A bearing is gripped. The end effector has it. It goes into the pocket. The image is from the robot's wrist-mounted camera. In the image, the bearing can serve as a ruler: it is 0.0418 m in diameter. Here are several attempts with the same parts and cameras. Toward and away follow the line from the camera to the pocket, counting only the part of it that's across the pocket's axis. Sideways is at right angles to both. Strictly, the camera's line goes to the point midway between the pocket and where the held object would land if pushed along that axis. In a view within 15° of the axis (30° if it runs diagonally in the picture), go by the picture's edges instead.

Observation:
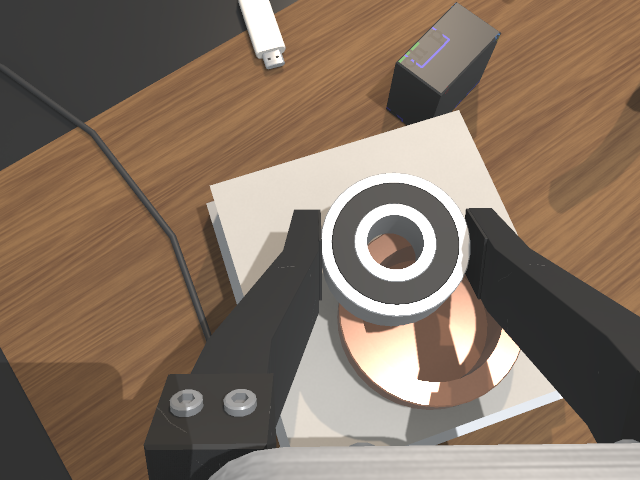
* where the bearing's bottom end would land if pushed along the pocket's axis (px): [389, 259]

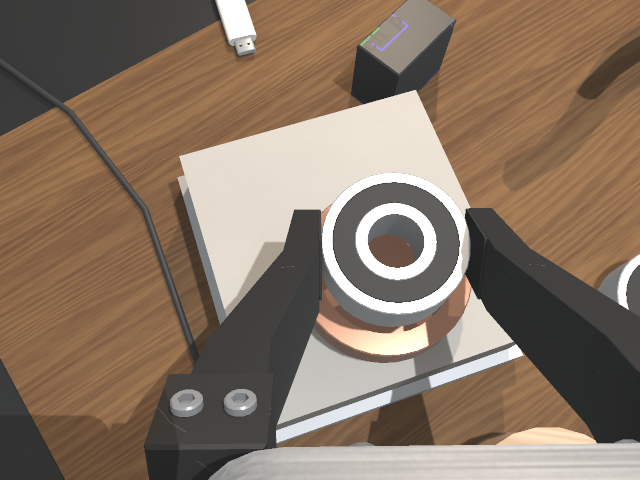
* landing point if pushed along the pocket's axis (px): [385, 268]

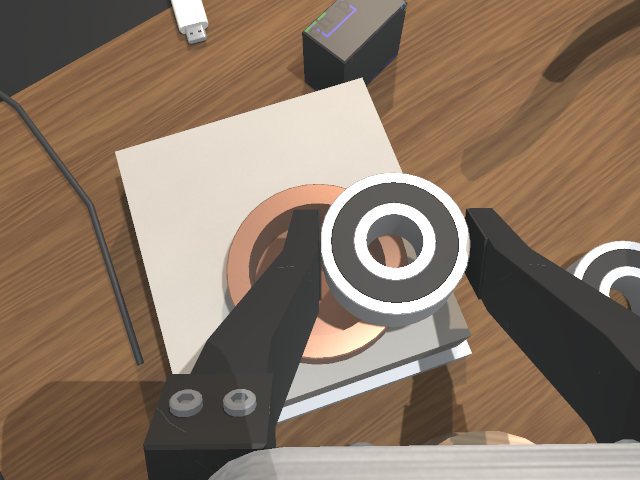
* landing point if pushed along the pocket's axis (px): [389, 260]

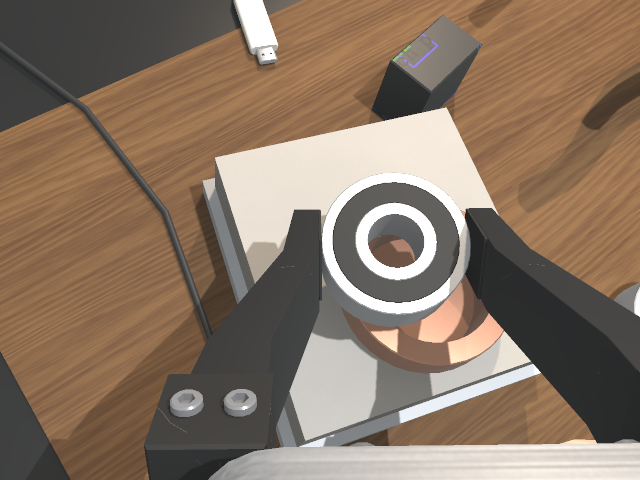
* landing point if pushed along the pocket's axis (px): [382, 268]

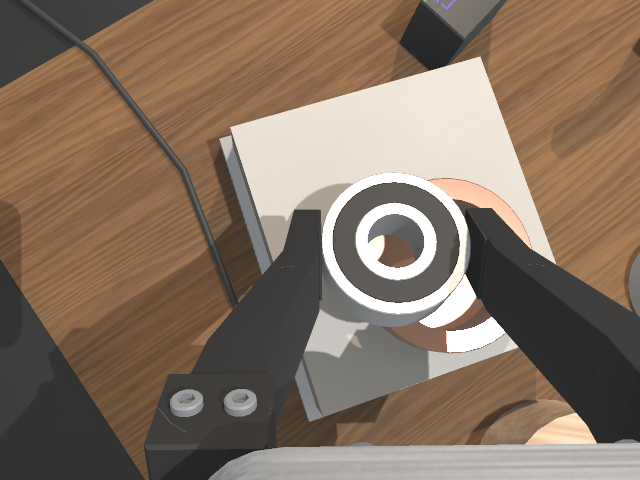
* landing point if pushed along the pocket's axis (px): [384, 260]

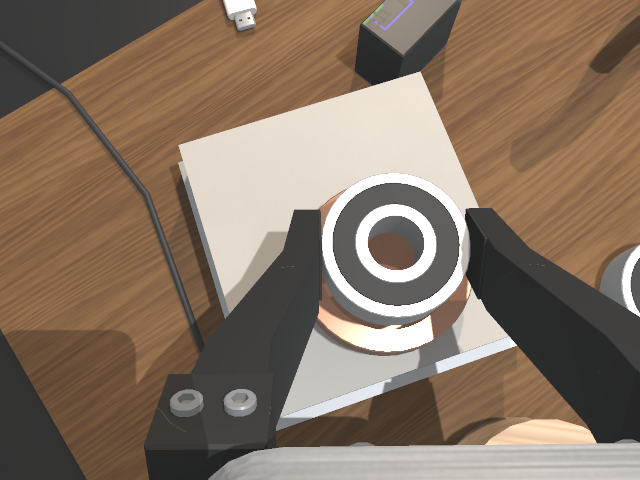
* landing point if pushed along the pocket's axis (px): [385, 262]

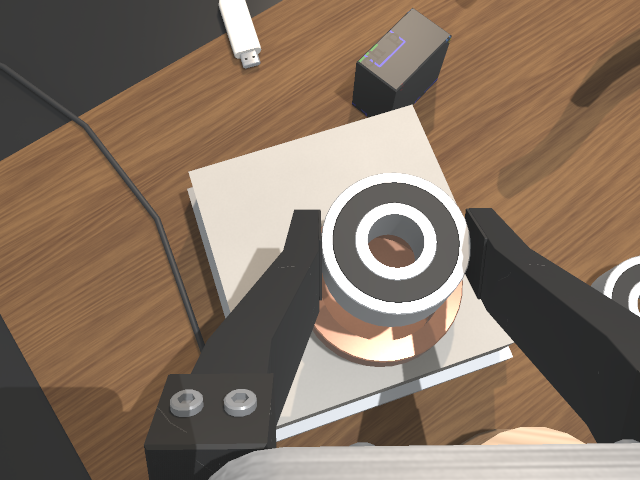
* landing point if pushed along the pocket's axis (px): [381, 279]

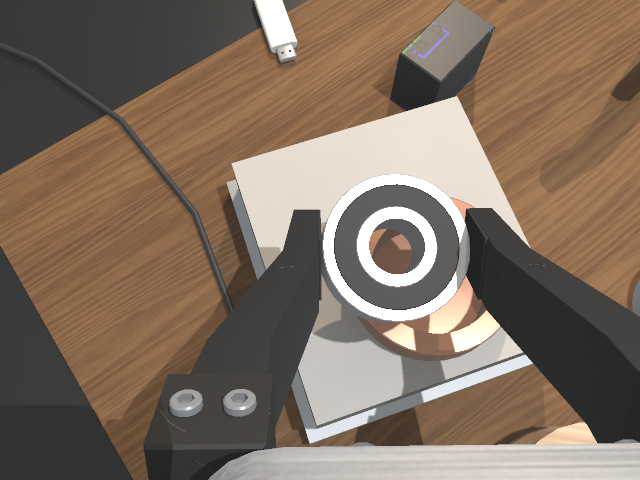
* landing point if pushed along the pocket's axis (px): [380, 270]
